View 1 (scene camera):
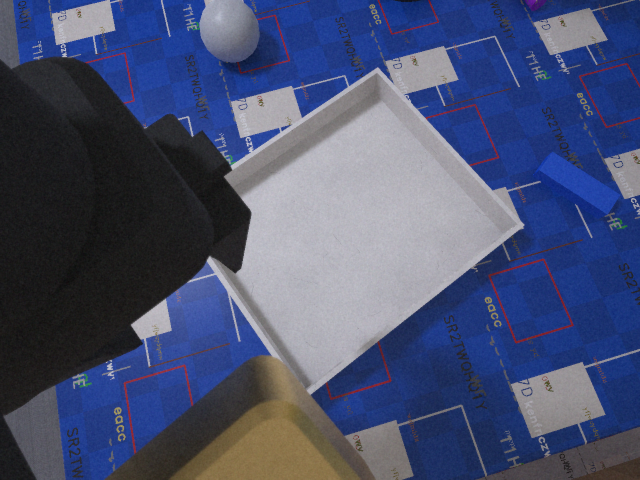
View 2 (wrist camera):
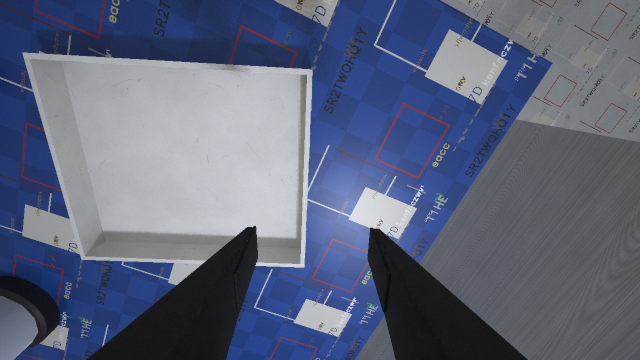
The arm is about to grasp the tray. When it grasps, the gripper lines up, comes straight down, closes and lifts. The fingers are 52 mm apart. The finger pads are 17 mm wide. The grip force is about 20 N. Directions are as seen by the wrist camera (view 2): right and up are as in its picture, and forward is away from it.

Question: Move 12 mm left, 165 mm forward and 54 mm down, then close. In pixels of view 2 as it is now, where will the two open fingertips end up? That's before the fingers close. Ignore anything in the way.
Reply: (281, 257) and (330, 257)

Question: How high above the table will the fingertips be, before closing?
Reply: 6 mm

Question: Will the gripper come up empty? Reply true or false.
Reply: true

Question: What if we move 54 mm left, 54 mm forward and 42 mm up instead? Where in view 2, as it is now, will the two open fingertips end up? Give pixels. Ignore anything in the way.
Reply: (194, 159) and (273, 160)

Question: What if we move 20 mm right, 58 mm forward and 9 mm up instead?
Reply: (305, 208) and (382, 209)
